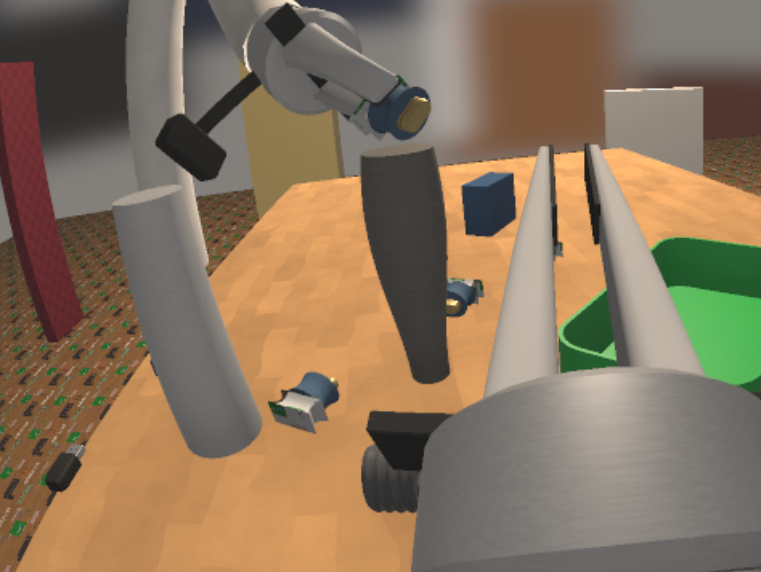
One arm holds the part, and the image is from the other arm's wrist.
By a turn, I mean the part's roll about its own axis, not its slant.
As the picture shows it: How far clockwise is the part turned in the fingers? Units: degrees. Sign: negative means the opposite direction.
-5.0
